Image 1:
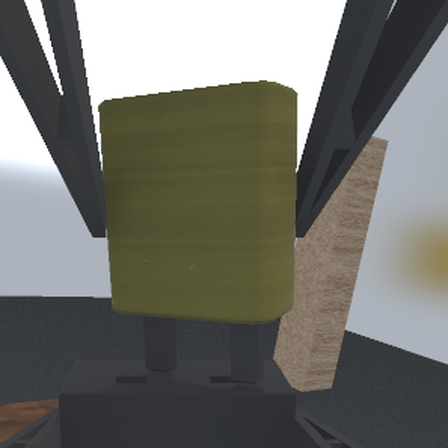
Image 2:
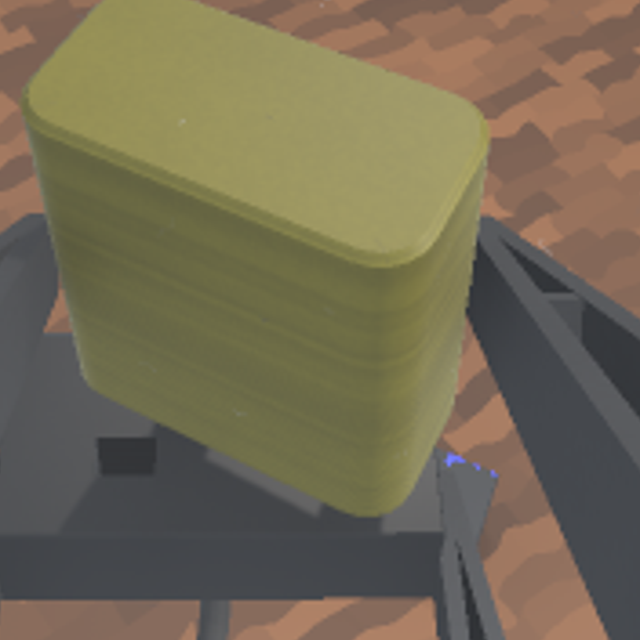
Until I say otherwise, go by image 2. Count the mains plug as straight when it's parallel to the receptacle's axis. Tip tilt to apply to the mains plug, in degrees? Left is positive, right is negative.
+2°
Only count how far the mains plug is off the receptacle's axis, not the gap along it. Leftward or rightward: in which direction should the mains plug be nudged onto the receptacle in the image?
Leftward
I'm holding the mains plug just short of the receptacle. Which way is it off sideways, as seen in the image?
Right.
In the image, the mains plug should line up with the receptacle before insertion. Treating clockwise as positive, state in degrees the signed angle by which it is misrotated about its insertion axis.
+29°
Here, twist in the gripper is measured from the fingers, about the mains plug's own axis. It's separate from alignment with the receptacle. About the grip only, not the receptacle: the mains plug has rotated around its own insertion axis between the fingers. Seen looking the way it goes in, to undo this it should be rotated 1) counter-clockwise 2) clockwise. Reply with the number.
1
